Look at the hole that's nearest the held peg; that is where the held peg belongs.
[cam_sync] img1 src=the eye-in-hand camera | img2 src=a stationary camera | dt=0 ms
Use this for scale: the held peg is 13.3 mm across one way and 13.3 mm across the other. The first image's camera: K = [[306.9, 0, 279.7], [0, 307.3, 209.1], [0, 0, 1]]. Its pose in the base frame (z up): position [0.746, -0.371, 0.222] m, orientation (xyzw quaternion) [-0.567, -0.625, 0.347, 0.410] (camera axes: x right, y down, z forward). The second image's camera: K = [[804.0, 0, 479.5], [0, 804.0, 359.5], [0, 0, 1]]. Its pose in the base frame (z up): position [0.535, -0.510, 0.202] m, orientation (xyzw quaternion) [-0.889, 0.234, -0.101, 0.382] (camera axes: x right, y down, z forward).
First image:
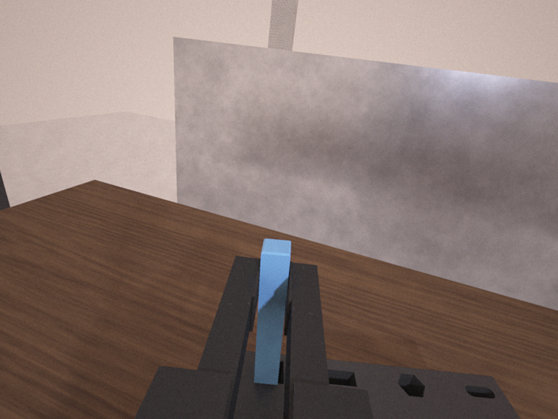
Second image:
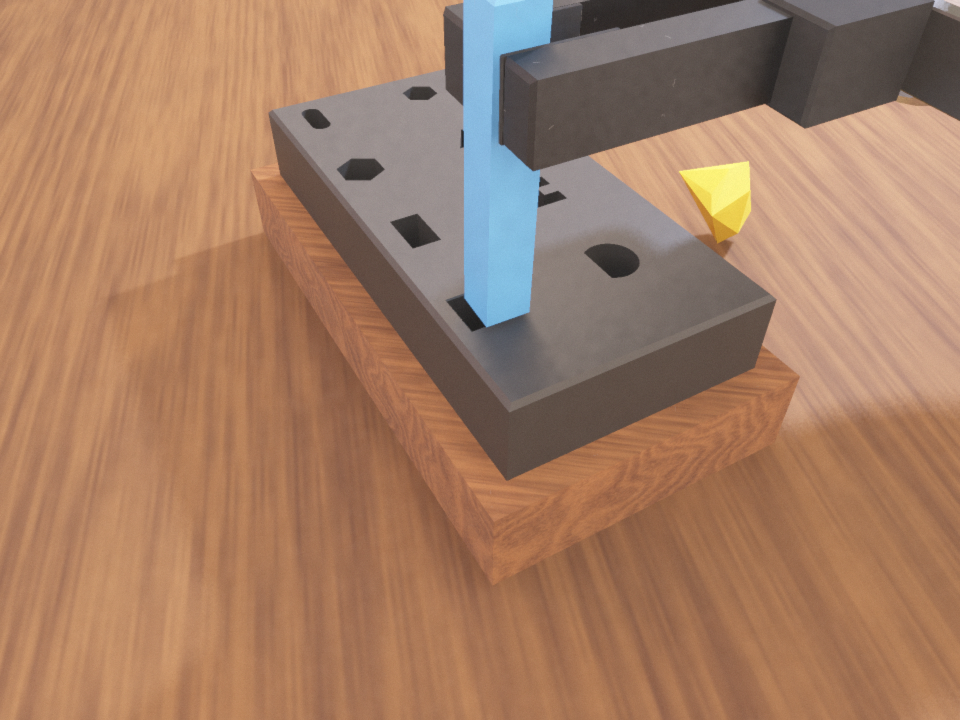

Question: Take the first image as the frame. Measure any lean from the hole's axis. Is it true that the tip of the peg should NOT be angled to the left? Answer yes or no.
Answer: no

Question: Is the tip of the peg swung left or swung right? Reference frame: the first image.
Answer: It's swung right.

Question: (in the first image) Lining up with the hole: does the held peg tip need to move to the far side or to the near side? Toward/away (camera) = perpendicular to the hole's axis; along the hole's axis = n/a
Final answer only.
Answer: Far side

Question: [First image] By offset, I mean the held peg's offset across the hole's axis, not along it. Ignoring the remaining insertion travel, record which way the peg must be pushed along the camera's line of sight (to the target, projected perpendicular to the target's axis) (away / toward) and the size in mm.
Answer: Away, 3.2 mm

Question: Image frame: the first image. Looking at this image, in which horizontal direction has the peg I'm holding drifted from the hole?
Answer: To the left.
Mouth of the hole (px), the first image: (271, 370)
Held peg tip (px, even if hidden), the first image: (266, 374)
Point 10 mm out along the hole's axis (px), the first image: (273, 359)
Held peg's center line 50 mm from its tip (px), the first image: (271, 307)
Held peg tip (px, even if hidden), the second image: (496, 307)
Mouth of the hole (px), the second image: (482, 306)
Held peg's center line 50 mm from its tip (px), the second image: (502, 148)
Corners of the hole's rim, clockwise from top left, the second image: (446, 300), (492, 284), (519, 313), (472, 330)
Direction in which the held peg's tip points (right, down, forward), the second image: [-0.01, 0.69, 0.72]
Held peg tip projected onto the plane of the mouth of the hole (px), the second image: (496, 308)
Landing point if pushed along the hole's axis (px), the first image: (266, 374)

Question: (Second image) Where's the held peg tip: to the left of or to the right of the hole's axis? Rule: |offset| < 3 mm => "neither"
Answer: Right

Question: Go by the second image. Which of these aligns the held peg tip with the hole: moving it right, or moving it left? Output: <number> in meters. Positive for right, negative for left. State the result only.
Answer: -0.0039
